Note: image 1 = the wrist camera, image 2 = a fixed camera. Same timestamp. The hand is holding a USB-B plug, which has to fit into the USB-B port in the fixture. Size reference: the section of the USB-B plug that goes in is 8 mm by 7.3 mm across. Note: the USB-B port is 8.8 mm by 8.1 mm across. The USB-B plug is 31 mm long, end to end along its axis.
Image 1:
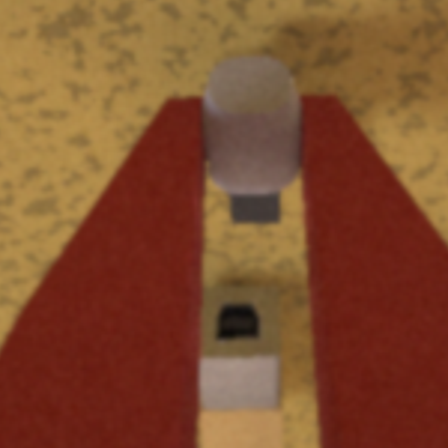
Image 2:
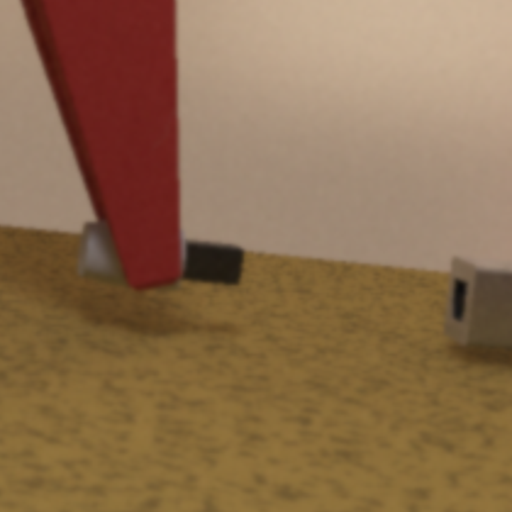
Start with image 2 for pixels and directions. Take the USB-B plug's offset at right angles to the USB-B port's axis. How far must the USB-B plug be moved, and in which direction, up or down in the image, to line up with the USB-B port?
3.0 mm down

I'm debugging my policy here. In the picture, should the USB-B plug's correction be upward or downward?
Downward

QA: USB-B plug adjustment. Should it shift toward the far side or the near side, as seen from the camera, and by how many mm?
Near side, 3.6 mm

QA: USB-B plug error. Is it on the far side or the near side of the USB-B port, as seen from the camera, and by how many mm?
Far side, 3.6 mm

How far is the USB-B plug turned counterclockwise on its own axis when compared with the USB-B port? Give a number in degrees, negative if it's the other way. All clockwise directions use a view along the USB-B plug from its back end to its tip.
0

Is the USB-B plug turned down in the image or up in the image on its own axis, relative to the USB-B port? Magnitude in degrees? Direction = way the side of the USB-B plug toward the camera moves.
0 deg
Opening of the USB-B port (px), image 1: [237, 321]
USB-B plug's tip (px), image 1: [255, 206]
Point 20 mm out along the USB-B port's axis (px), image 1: [235, 269]
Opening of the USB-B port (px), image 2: [459, 300]
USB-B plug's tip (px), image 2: [238, 265]
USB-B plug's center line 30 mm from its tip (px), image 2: [86, 249]
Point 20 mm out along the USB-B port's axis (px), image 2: [361, 291]
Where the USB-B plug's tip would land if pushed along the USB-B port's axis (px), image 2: [455, 284]
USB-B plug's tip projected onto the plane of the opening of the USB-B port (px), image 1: [258, 332]

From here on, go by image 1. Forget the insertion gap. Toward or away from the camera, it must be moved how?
Away from the camera
